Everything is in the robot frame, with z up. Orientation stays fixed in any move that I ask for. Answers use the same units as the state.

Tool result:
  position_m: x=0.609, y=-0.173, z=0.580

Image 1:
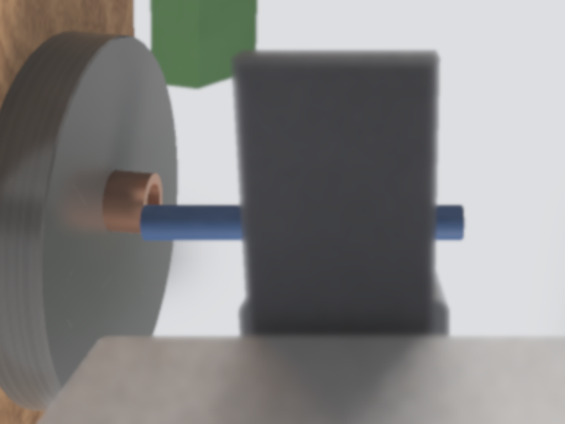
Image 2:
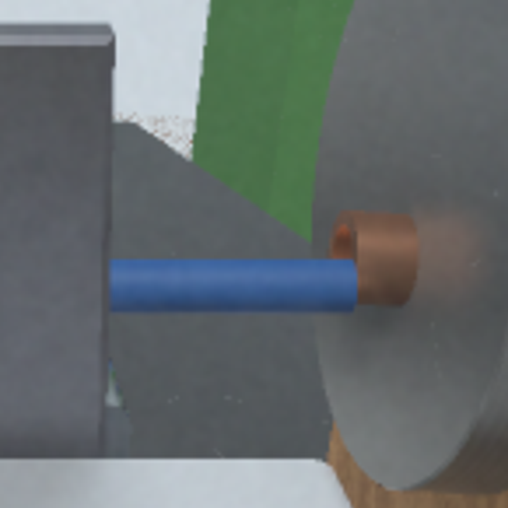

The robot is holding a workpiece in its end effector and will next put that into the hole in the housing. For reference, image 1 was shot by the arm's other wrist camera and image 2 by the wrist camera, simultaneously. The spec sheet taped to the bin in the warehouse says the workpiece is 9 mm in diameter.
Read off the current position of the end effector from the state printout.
x=0.609, y=-0.173, z=0.580
